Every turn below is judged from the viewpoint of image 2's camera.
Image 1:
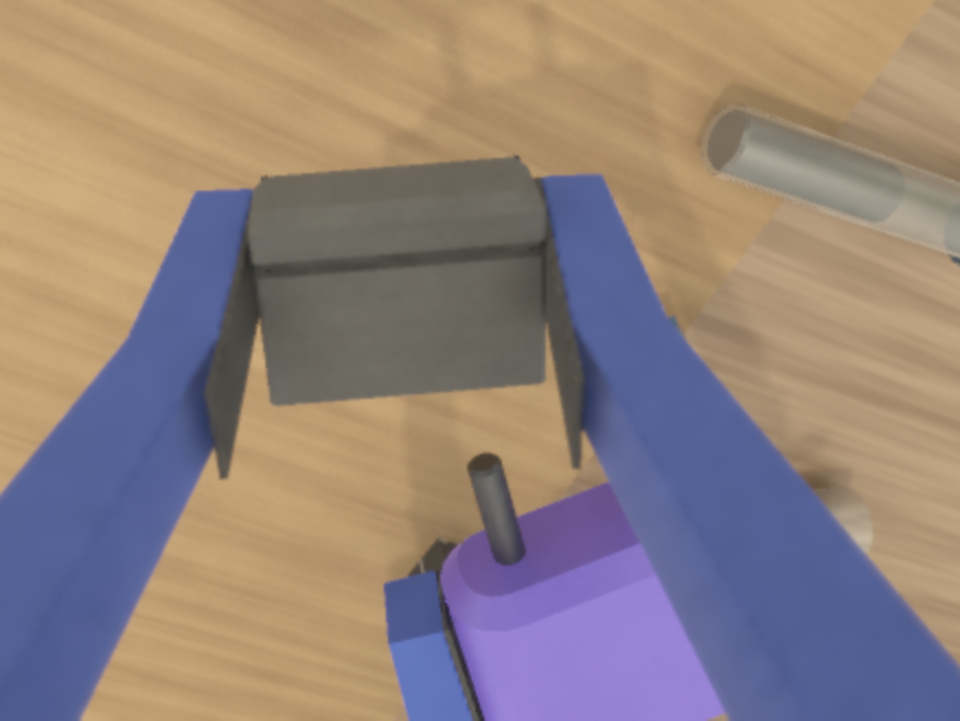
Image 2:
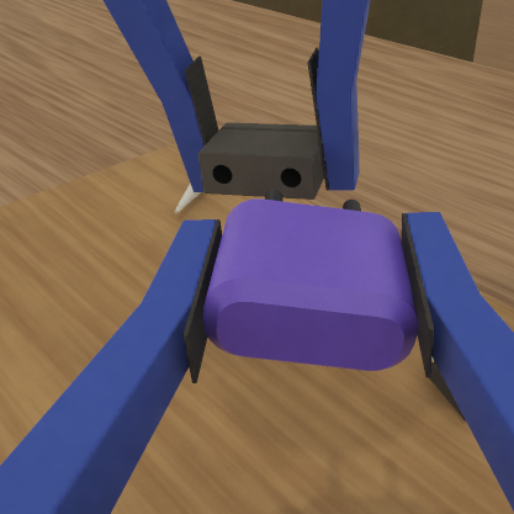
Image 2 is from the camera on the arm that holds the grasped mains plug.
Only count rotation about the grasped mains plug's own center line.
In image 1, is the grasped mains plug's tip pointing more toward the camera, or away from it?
Toward
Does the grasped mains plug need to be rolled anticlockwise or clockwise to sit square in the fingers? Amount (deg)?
Anticlockwise, 10 degrees
